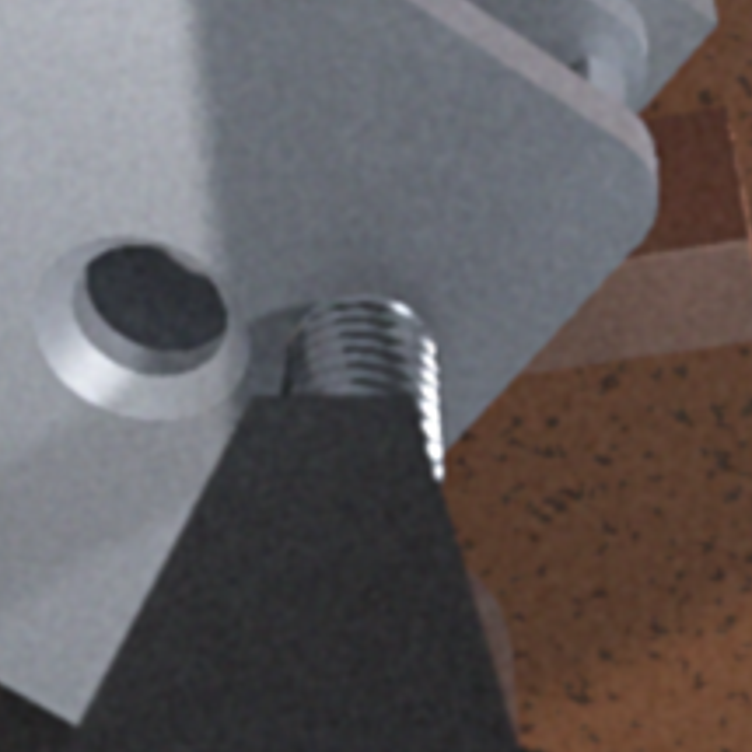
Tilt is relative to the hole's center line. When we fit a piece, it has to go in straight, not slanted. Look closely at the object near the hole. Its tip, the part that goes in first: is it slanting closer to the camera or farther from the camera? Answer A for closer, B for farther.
B

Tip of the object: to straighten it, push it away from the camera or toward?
Toward

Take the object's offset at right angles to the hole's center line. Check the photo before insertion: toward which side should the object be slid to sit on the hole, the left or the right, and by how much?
The left, 14 mm

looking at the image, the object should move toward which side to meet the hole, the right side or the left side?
the left side

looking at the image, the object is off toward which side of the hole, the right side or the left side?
the right side

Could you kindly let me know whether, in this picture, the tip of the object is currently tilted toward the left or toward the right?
The tip is tilted toward the left.

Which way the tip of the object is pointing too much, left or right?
It points too much to the left.

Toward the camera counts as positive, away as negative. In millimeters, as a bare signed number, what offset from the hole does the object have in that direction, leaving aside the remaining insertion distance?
6
